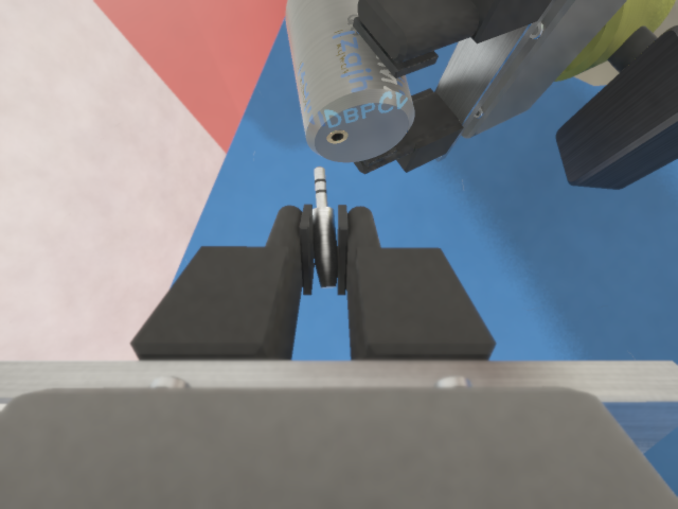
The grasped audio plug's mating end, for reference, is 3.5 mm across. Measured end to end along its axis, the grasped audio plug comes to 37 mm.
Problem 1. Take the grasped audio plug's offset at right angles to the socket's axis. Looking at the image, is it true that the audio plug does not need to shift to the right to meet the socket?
No
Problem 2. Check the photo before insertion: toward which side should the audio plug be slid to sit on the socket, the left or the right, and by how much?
The right, 8 mm
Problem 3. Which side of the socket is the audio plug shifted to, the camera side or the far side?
The camera side, 1 mm.
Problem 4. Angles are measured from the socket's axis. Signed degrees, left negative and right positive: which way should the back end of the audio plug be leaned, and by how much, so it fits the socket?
+5°
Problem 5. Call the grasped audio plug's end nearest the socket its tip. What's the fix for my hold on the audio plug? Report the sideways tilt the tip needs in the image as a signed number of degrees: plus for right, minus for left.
-5°
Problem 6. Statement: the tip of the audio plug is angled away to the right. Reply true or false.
true
